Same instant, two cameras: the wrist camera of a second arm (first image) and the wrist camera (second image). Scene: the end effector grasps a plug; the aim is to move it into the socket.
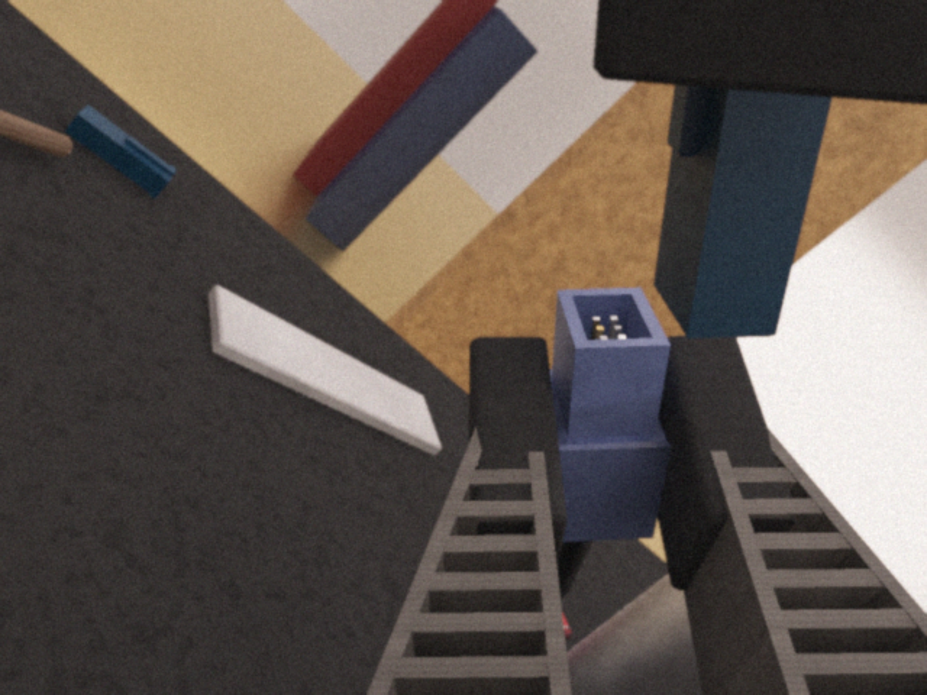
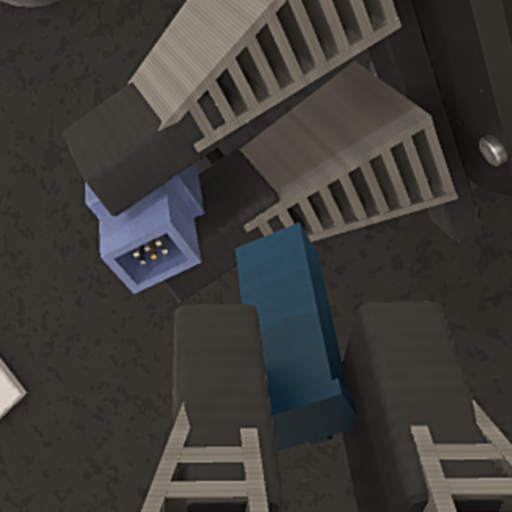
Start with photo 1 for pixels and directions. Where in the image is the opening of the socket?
(610, 315)
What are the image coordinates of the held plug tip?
(710, 311)
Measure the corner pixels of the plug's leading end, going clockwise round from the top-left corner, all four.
(652, 288), (730, 286), (775, 339), (686, 341)
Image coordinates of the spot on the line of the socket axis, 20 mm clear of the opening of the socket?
(632, 132)
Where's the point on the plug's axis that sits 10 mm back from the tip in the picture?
(733, 185)
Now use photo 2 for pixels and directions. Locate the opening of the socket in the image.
(151, 259)
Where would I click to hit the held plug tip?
(276, 249)
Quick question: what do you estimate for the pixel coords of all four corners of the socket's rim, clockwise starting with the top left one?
(113, 258), (166, 232), (188, 260), (136, 285)
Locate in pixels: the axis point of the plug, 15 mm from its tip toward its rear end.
(291, 336)
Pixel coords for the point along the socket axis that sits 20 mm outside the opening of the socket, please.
(161, 360)
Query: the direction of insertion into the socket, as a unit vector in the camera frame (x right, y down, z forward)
[-0.06, -0.73, 0.68]
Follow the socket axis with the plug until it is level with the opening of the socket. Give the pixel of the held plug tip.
(261, 192)
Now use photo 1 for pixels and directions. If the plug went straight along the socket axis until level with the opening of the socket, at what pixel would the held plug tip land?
(685, 431)
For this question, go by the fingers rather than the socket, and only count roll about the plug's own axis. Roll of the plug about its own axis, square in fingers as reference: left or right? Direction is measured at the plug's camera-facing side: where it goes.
Right
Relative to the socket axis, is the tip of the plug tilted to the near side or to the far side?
Near side
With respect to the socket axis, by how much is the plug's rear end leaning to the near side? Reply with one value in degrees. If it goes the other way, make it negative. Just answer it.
-4
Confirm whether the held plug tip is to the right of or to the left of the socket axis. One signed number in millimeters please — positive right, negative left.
9
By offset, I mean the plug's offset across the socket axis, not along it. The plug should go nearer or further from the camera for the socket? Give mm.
Further, 18 mm.
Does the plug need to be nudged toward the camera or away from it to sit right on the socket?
Away from it
